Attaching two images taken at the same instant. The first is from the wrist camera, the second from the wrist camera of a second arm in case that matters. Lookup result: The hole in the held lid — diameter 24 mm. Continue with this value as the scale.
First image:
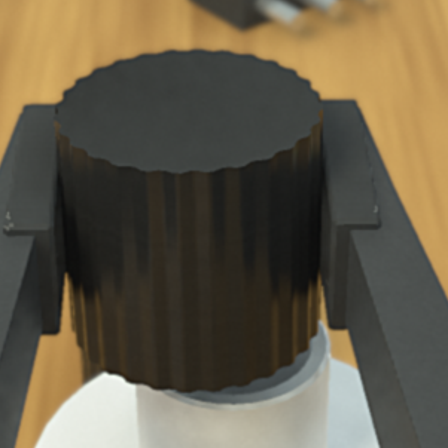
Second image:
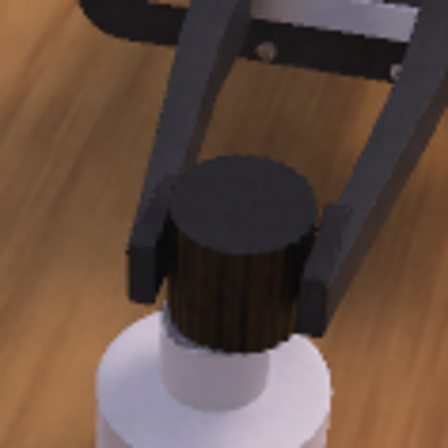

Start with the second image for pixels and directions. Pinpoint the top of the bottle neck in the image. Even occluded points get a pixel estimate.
(216,315)
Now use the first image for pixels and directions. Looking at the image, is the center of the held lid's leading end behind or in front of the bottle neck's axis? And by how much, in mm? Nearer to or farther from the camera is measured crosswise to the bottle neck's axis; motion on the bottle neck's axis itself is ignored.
In front, 0.4 mm
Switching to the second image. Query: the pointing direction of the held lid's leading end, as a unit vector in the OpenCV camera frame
[-0.01, 0.68, 0.73]
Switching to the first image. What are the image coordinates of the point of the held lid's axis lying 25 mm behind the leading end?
(189,127)
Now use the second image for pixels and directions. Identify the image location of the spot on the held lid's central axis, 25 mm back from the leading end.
(242,213)
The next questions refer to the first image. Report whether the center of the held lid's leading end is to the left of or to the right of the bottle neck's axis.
Left
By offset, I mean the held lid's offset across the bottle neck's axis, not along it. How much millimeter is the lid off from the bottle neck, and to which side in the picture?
4.2 mm to the left
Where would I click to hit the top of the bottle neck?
(231,341)
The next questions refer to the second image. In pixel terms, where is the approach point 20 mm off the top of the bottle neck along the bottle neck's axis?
(219,243)
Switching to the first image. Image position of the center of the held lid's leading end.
(195,314)
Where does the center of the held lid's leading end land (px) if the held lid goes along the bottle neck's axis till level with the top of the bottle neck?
(196,343)
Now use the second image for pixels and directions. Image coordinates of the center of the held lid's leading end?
(237,303)
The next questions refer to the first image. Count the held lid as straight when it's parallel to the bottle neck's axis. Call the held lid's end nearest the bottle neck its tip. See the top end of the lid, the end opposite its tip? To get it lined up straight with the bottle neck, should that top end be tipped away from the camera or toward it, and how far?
Toward the camera, 2.3 degrees.
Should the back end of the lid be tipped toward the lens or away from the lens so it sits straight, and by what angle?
Toward the lens, 2.3°
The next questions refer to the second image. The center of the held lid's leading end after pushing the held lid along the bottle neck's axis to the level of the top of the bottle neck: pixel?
(236,318)
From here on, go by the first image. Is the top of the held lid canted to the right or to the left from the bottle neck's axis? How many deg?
Left, 0.6 degrees
